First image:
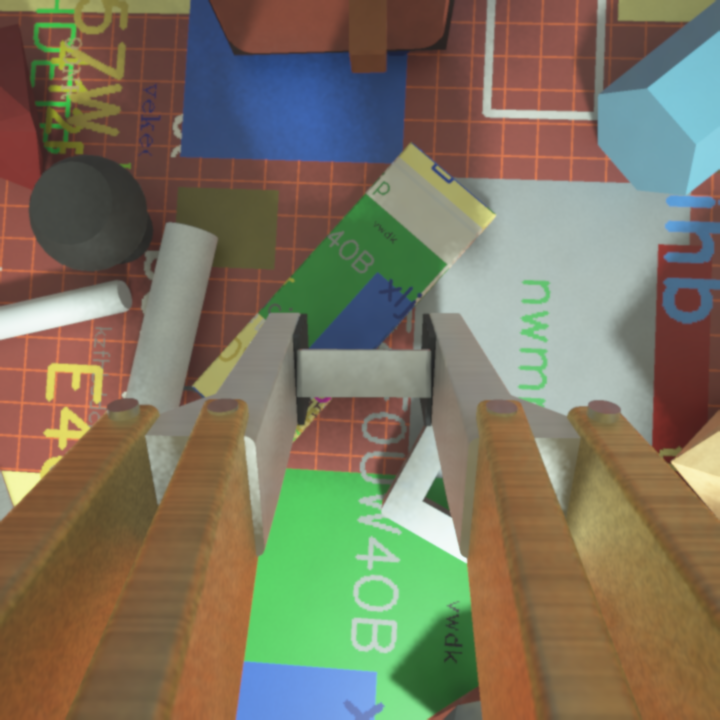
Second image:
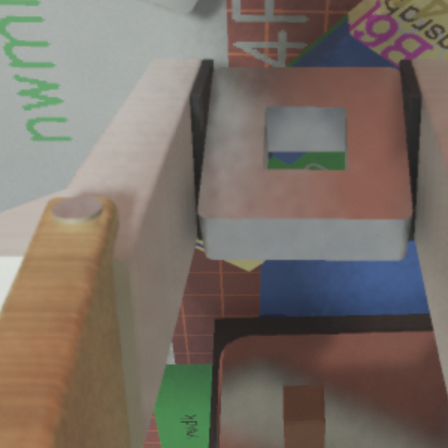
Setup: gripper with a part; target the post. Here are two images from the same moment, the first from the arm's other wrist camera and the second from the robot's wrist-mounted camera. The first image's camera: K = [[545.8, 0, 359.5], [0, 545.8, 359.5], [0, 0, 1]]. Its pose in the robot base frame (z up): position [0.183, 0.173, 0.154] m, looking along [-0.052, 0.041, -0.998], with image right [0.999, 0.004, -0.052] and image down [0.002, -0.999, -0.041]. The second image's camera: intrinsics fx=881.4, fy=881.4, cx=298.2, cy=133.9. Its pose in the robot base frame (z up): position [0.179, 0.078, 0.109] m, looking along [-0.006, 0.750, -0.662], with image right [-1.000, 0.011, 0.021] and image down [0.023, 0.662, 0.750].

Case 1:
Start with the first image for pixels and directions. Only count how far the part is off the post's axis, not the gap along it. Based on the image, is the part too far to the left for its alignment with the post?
Yes
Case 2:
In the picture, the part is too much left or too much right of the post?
Too much left
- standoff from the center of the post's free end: 65.7 mm
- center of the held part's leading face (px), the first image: x=364, y=352
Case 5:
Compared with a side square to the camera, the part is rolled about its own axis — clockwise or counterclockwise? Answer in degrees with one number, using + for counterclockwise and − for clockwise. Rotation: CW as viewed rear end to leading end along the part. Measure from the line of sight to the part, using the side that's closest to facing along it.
0.5
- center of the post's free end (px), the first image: x=368, y=63
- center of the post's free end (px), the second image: x=303, y=403
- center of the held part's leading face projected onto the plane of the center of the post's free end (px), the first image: x=365, y=75
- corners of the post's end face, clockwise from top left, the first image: x=351, y=55, x=383, y=54, x=384, y=72, x=353, y=73
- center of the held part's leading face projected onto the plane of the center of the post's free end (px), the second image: x=307, y=382
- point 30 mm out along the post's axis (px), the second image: x=302, y=329
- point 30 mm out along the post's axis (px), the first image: x=368, y=193
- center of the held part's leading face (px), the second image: x=306, y=181
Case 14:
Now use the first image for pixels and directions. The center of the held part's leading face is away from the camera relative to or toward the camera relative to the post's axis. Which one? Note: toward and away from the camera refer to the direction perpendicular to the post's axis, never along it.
away
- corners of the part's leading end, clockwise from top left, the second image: x=218, y=111, x=395, y=112, x=407, y=261, x=203, y=260
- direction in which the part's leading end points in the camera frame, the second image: [0.01, 0.66, 0.75]
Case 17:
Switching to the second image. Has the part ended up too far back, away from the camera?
Yes
